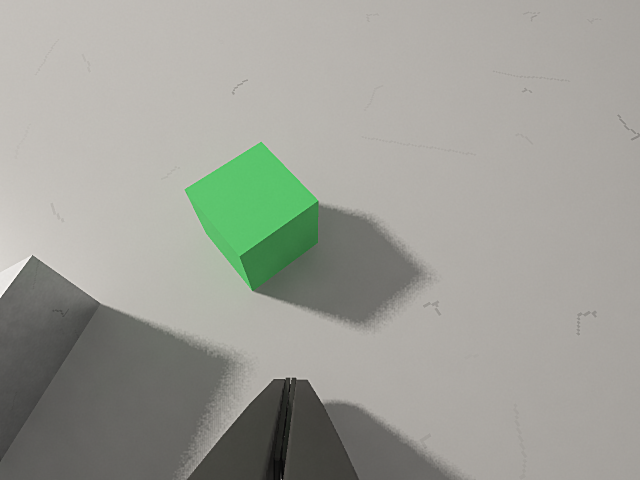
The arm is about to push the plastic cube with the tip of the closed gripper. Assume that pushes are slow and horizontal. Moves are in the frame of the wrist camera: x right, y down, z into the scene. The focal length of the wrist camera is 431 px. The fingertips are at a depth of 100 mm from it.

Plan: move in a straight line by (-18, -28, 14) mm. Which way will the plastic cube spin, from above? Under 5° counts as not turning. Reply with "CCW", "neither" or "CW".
CW

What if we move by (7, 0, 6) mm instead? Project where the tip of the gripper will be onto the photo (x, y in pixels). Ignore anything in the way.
(321, 380)
